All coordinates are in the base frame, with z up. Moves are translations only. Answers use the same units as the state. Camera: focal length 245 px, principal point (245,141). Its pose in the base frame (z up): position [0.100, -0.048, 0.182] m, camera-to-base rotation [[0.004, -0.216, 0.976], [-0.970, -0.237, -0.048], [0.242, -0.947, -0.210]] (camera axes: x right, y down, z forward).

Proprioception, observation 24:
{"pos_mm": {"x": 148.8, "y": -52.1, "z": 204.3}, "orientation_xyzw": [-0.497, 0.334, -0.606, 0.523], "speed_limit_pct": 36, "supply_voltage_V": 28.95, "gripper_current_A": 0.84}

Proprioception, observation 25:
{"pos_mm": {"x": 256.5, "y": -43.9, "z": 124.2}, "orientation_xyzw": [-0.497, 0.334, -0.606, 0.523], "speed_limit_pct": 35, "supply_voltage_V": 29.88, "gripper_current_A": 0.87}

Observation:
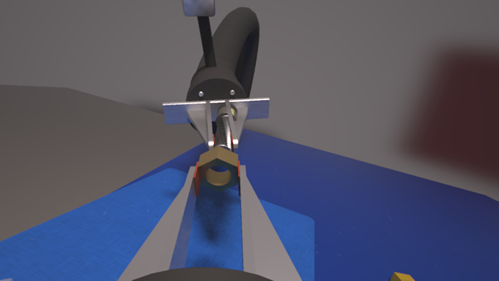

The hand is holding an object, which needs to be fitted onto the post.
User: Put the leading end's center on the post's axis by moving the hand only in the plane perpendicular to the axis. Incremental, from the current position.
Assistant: {"x": 1.7, "y": -0.8, "z": -5.6}
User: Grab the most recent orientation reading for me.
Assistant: [-0.497, 0.334, -0.606, 0.523]
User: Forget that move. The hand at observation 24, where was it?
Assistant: {"x": 148.8, "y": -52.1, "z": 204.3}
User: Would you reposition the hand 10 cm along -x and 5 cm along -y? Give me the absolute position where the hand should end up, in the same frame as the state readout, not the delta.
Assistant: {"x": 156.5, "y": -93.9, "z": 124.2}
